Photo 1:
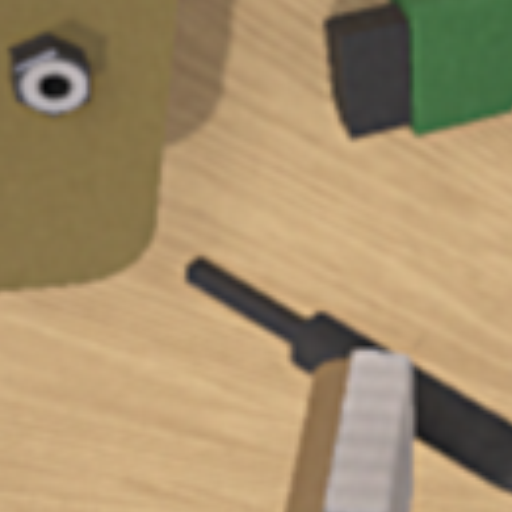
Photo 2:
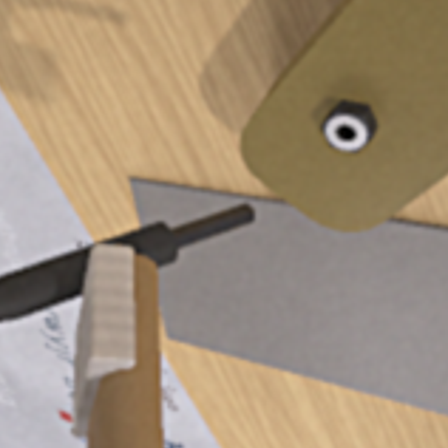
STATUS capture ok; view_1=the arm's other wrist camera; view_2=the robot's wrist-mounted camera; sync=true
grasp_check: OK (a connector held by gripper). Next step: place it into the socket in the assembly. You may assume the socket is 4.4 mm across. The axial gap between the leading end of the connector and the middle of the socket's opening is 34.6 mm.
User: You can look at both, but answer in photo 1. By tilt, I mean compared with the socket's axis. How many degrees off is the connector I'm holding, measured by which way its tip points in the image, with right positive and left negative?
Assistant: -32°

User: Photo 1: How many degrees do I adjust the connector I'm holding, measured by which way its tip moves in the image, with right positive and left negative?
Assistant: 32°

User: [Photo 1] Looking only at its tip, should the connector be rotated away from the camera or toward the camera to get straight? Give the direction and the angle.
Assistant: Away from the camera, 2°

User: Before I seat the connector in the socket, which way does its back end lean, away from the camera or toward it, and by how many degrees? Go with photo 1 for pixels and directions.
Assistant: Away from the camera, by 2 degrees.

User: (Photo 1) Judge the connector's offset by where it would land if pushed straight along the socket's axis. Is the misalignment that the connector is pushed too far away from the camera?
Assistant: Yes

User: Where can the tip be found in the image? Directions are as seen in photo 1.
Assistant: (192, 268)

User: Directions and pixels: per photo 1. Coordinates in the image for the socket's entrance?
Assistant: (54, 86)

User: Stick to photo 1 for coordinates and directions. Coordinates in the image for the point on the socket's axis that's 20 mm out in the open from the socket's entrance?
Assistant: (89, 187)

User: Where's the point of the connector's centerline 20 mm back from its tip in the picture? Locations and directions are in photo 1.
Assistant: (322, 346)

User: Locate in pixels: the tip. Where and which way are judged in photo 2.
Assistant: (250, 212)

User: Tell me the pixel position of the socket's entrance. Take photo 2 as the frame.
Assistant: (346, 133)

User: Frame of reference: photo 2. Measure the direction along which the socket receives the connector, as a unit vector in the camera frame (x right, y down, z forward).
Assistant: [0.50, -0.67, 0.55]

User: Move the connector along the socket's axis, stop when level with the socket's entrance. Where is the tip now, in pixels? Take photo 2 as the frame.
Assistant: (313, 105)

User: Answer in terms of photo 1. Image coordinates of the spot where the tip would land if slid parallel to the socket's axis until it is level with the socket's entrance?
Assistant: (122, 91)

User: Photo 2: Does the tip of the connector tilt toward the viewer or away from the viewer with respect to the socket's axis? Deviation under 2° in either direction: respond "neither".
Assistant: neither

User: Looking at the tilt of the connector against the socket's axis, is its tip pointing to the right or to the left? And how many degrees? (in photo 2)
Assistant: 32° right

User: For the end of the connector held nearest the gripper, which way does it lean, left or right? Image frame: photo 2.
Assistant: left
